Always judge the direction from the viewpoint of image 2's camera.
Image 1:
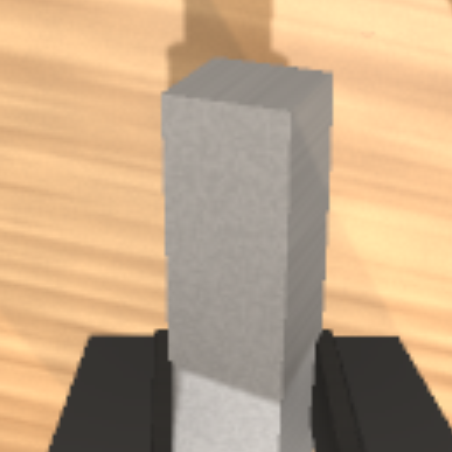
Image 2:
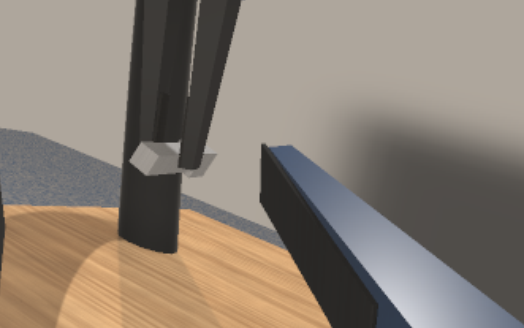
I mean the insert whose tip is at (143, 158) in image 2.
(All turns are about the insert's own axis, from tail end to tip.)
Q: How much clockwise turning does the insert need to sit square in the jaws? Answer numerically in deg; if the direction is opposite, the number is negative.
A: -25
